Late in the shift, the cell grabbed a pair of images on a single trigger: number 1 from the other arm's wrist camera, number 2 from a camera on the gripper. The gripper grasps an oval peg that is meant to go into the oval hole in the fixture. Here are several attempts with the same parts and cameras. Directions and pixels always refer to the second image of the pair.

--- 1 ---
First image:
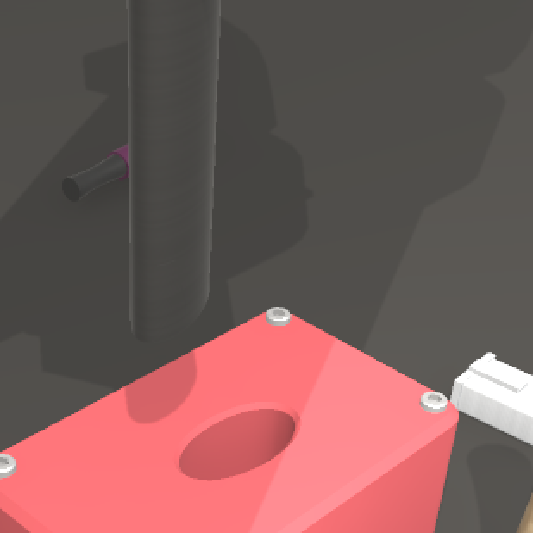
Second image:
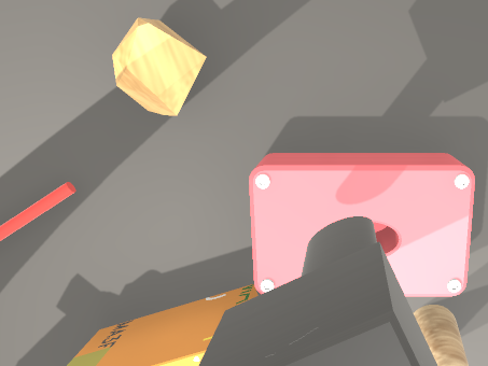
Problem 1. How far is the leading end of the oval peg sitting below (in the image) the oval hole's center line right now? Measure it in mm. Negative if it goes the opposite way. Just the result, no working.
-9.2

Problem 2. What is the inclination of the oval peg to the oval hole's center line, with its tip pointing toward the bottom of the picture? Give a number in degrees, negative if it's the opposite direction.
-1

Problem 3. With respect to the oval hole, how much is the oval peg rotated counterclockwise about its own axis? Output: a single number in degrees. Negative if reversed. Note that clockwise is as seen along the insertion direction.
26

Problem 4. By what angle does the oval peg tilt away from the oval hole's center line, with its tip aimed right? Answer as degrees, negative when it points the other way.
1
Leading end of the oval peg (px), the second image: (340, 237)

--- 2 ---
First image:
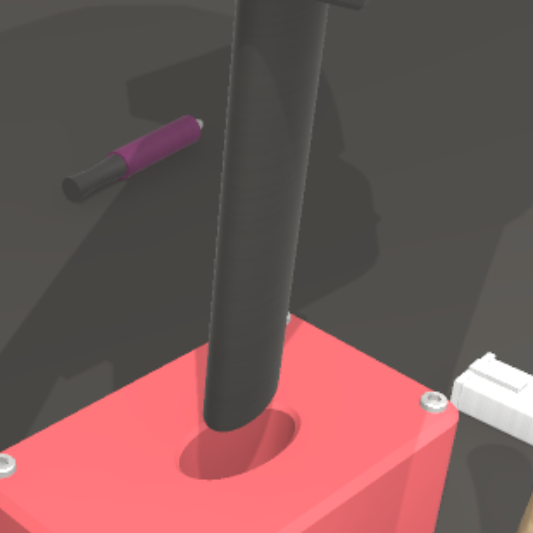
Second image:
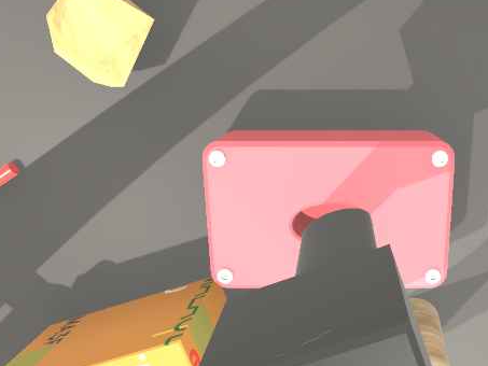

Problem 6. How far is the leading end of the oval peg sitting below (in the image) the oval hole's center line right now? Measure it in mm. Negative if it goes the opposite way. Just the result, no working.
-1.5

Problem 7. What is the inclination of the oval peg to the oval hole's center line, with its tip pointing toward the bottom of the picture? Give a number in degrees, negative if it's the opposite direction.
-2

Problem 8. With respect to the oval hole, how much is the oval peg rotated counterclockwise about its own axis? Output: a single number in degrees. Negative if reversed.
20

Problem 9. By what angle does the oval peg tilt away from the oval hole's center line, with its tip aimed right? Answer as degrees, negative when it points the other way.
0
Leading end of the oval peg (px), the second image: (336, 227)

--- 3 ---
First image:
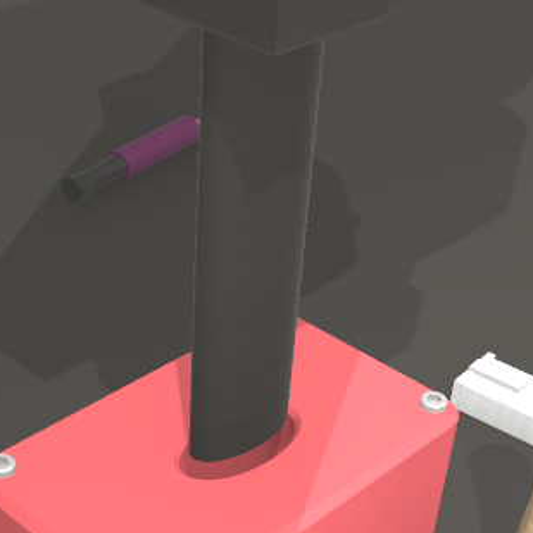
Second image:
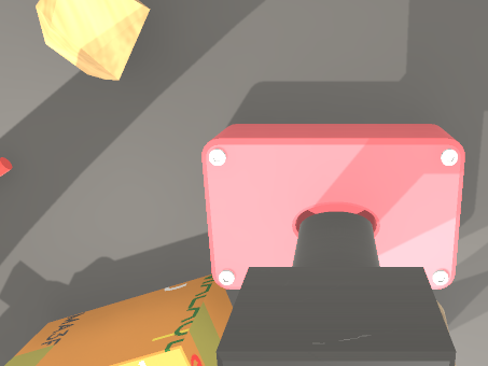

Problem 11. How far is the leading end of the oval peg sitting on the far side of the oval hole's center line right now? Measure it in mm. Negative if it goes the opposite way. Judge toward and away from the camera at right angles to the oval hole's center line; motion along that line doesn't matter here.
0.0

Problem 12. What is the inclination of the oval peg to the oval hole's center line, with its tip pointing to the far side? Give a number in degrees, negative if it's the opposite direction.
0

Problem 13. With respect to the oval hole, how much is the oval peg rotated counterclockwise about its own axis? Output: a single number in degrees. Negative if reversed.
0

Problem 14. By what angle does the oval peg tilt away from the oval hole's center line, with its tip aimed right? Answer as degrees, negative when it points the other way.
0
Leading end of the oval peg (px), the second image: (336, 227)

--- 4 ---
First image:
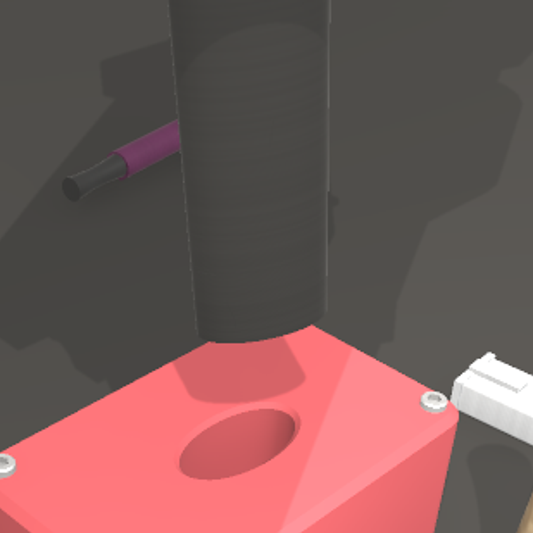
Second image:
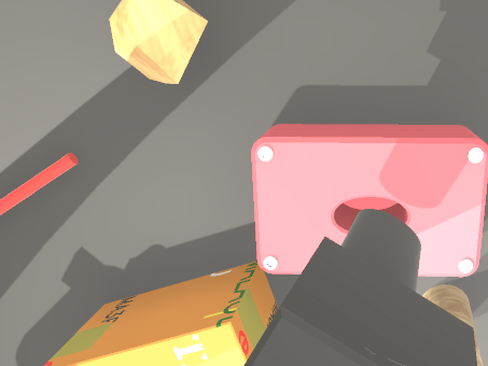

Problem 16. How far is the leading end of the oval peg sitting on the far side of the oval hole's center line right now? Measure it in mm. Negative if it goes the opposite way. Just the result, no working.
-0.8

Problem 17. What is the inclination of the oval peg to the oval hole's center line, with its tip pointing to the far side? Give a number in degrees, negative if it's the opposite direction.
1

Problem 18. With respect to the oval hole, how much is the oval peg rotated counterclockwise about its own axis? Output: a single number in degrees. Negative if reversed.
-30

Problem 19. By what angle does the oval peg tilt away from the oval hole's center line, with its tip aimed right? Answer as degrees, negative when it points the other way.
7
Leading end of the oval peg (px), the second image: (389, 232)
